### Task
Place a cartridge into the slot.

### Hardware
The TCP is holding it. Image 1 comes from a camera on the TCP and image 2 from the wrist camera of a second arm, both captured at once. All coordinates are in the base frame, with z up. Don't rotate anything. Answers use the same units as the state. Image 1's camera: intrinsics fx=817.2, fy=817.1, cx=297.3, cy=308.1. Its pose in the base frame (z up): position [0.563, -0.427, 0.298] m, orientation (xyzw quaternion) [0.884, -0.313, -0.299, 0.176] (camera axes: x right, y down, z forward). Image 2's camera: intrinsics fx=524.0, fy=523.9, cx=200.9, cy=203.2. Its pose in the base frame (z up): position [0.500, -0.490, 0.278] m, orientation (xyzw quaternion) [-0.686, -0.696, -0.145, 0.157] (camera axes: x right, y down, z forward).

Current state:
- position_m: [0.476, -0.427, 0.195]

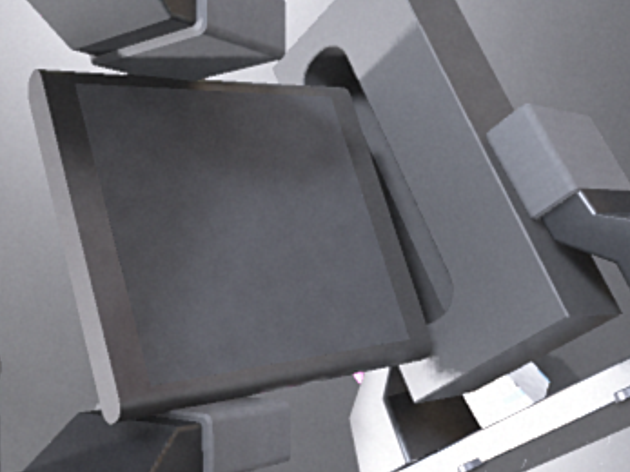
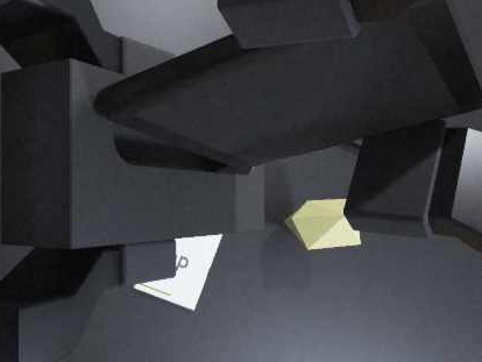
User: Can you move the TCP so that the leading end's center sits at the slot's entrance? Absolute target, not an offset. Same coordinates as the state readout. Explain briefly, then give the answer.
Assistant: Now at [0.476, -0.427, 0.195]
Move by [0.001, 0.006, -0.006]
x: 0.476 + 0.001 = 0.477
y: -0.427 + 0.006 = -0.421
z: 0.195 - 0.006 = 0.189
Answer: [0.477, -0.421, 0.189]
